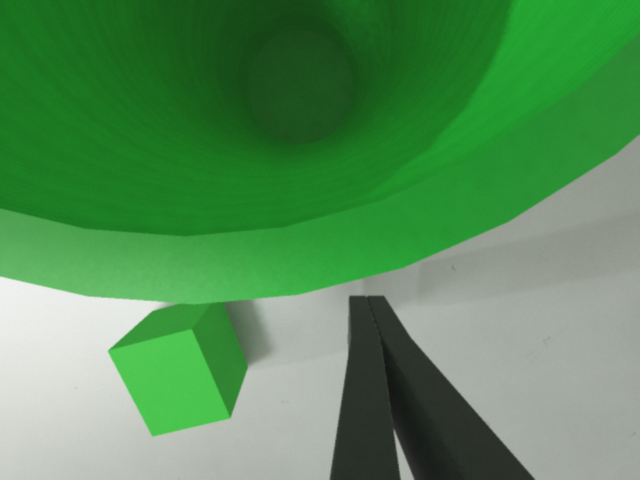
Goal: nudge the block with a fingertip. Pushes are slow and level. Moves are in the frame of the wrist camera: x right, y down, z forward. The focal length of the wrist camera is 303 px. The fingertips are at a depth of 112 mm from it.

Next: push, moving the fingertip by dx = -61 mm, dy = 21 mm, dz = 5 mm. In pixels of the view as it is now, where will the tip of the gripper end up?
[205, 367]

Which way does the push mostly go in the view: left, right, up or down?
left

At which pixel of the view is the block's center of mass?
[187, 360]

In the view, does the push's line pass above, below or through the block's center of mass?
Below it

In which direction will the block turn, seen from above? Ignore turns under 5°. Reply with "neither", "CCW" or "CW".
CW
